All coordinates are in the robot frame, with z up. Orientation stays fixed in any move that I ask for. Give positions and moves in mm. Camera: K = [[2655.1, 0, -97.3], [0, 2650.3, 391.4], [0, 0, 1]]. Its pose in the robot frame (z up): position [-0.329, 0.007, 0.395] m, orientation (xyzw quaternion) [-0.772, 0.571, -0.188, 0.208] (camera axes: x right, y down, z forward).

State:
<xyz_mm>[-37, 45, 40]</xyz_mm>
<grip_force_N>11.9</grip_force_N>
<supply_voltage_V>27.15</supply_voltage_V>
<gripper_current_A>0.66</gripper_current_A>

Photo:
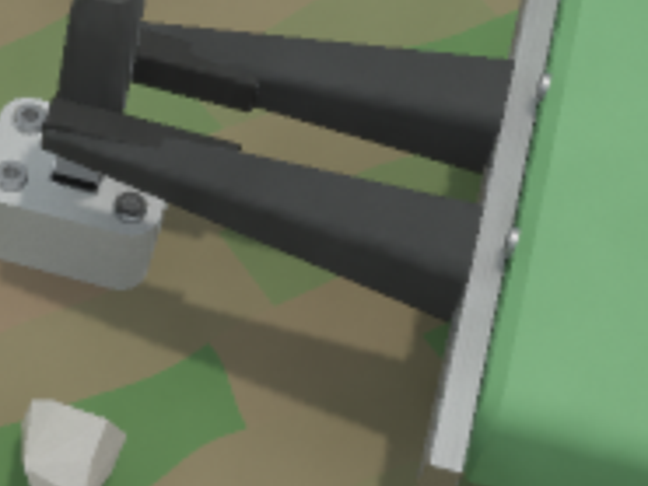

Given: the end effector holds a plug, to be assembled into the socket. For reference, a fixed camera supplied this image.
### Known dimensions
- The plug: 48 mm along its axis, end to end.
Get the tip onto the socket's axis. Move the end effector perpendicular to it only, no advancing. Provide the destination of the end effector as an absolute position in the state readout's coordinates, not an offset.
[-37, 45, 40]
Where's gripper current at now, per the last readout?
0.66 A
